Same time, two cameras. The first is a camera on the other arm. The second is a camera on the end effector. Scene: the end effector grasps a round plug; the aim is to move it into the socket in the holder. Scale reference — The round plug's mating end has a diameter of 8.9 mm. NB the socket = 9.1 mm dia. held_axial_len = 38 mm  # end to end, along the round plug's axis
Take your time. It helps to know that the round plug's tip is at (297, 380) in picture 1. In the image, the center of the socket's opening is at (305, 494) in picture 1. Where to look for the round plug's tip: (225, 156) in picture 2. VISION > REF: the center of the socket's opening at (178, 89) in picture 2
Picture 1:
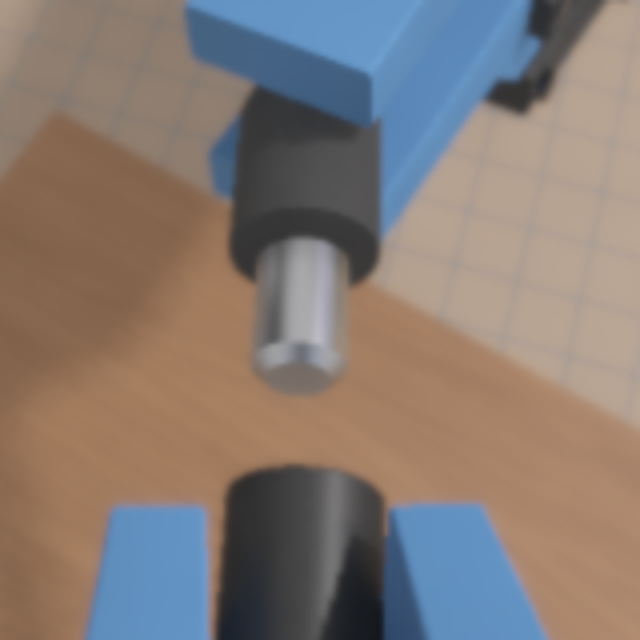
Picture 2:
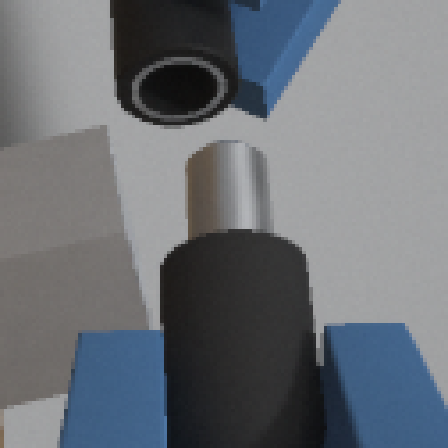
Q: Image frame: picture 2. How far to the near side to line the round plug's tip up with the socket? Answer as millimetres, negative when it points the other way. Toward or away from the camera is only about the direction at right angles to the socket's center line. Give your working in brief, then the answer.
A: Picture 2: tip at (225, 156), socket at (178, 89)
Picture 1: tip at (297, 380), socket at (305, 494)
Let g be the gap along the axis, d the offset away from picture 2's camera, and s the offset to the right in picture 2
s ≈ 4.3 mm
In picture 2 it looks 7.8 mm out along the axis: 0.77 g + 0.64 d - 0.01 s = 7.8
In picture 1 it looks -1.1 mm across the axis (right is positive): -1.0 d + 0.04 s = -1.1
Solving: g = 9.1 mm, d = 1.3 mm
Answer: 1.3

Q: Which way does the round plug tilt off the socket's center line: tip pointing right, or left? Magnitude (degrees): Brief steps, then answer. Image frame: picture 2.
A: Tip at (225, 156)
30 mm back along its center line: (243, 422)
If it were straight, that would be at (260, 420)
The difference has a component of 16.7 px left
At about 10.91 px/mm, that's 16.7 / 10.91 = 1.5 mm
Its back end leans asin(1.5 / 30) = 3° that way, so its tip points right
Answer: 3° right

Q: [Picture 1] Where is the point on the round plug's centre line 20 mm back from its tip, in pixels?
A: (305, 205)

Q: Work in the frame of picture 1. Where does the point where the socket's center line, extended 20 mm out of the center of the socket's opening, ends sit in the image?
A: (313, 301)

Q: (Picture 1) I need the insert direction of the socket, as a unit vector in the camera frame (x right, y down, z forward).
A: [-0.09, 0.83, -0.54]

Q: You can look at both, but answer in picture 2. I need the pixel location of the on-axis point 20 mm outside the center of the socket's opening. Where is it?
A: (194, 240)

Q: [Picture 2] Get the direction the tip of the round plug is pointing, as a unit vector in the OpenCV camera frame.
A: [-0.03, -0.79, 0.61]

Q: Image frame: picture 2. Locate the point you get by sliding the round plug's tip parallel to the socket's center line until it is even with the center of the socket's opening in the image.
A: (217, 92)

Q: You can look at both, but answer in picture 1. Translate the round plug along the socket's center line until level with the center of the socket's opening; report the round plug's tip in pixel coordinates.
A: (293, 475)

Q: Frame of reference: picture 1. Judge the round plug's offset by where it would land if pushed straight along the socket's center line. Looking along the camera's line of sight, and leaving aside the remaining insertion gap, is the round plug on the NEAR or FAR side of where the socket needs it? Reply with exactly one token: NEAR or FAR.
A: NEAR

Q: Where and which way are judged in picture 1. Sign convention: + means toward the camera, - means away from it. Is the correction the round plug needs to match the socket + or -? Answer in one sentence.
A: The correction is -.
